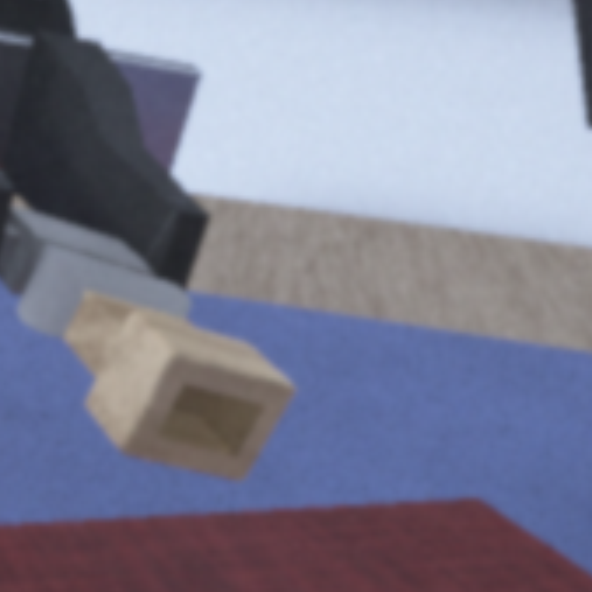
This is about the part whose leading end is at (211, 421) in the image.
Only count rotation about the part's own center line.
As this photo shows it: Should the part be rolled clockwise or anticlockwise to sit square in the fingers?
Anticlockwise
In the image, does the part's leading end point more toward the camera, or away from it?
Toward
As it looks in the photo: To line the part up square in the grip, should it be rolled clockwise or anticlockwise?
Anticlockwise
